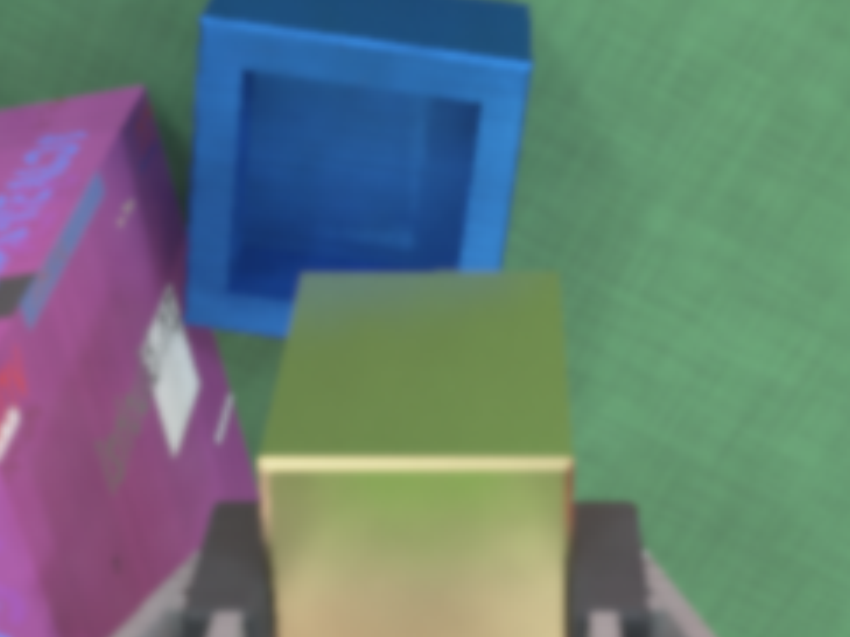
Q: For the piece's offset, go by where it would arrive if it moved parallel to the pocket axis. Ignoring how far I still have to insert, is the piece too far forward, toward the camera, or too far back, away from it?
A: It's too far back.
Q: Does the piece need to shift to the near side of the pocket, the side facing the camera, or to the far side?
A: near
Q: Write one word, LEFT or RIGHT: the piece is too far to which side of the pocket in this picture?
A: RIGHT
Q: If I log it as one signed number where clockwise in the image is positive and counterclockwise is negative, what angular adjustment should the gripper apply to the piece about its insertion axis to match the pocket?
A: 8°
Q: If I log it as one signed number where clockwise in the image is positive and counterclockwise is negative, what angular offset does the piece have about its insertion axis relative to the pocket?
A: -8°
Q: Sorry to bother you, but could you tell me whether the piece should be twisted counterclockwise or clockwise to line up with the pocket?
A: Clockwise
